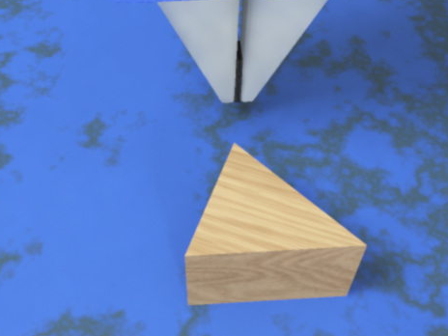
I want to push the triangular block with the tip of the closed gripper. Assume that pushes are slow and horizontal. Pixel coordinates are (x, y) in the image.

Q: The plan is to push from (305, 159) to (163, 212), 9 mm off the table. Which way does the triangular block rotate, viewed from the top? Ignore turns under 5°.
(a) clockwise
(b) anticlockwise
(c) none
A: b
